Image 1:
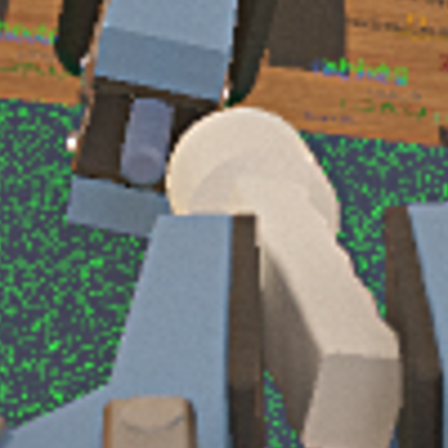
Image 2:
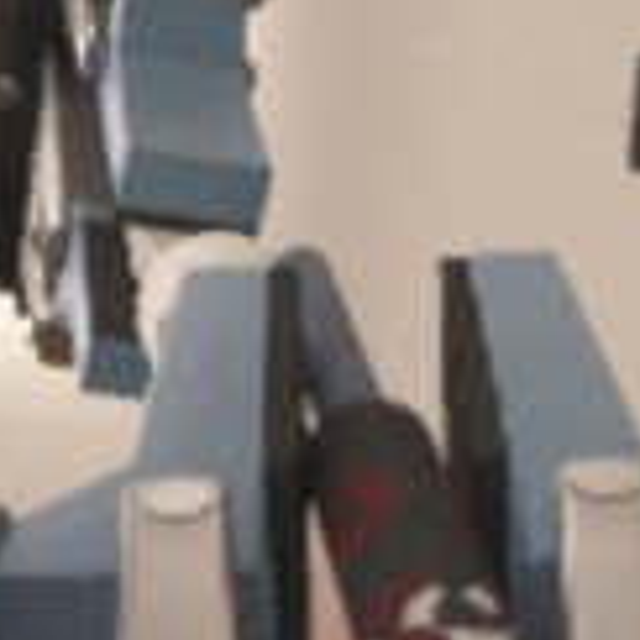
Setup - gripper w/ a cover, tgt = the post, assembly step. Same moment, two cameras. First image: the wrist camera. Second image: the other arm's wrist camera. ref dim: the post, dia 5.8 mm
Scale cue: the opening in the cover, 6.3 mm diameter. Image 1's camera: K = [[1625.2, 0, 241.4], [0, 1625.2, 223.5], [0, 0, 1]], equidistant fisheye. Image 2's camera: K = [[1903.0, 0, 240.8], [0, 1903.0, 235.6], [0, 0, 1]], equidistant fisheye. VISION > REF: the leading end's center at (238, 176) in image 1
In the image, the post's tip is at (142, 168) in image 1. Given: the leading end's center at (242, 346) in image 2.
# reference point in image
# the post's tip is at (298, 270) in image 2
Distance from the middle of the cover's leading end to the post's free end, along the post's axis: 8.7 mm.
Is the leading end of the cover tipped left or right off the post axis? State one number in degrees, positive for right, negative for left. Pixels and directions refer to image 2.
6
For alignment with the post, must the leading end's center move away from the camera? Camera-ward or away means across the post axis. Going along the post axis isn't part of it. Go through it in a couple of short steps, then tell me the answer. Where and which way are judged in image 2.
Image 2: leading end at (242, 346), post at (298, 270)
Image 1: leading end at (238, 176), post at (142, 168)
Let g be the gap along the axis, d the offset away from image 2's camera, and s the offset to the right in image 2
s ≈ -7.5 mm
In image 2 it looks -5.2 mm out along the axis: 0.41 g - 0.91 d - 0.05 s = -5.2
In image 1 it looks -1.1 mm out along the axis: 0.37 g + 0.24 d + 0.9 s = -1.1
Solving: g = 8.7 mm, d = 10.1 mm
Answer: No
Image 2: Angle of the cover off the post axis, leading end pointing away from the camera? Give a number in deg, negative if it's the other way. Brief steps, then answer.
Leading end at (242, 346)
50 mm back along its center line: (175, 248)
If it were straight, that would be at (195, 177)
The difference has a component of 58.6 px away from the camera
At about 7.42 px/mm, that's 58.6 / 7.42 = 7.9 mm
Its rear end leans asin(7.9 / 50) = 9° that way, so its leading end points toward the camera
Answer: -9
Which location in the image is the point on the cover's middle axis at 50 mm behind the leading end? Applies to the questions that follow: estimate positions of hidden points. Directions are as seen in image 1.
(333, 360)
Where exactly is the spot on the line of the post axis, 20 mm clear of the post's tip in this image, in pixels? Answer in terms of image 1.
(130, 232)
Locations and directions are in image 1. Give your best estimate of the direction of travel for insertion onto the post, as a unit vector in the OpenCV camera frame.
[0.01, -0.40, 0.92]
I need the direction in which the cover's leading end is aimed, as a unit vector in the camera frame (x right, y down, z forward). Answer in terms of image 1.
[-0.18, -0.37, 0.91]
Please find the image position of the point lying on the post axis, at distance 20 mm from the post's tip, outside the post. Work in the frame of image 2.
(271, 196)
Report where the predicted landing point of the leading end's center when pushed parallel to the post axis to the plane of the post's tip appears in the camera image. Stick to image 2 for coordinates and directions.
(252, 384)
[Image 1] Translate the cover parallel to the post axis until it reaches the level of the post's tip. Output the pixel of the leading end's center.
(239, 151)
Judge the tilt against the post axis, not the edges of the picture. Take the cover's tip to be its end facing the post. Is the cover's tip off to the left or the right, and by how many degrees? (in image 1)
The left, 11°
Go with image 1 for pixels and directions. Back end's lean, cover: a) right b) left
a
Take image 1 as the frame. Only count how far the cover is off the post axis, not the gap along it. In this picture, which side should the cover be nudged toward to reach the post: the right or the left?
It should be nudged toward the left.
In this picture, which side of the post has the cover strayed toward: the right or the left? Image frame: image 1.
It has strayed toward the right.
